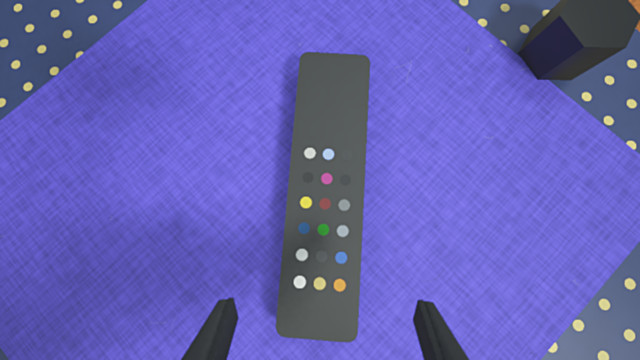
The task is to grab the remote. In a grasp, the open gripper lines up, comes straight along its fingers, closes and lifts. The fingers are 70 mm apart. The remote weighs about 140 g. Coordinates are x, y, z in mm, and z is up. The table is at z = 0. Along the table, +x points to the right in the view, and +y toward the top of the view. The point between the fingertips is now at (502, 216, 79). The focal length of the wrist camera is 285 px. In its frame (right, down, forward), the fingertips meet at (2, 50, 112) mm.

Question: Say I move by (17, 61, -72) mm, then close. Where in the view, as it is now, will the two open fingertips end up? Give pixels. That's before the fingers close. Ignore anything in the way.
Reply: (297, 183) and (401, 183)

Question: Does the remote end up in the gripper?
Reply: No.

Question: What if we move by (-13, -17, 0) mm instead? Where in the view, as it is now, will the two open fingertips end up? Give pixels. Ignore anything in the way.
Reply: (201, 352) and (382, 355)

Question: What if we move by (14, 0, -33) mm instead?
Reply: (283, 289) and (421, 290)

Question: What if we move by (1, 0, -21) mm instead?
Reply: (251, 294) and (401, 296)

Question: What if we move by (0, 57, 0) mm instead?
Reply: (243, 166) and (407, 166)

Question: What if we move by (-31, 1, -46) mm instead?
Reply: (207, 282) and (333, 283)

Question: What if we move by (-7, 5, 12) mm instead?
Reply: (207, 300) and (403, 302)

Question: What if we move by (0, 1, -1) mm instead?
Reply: (237, 303) and (413, 304)
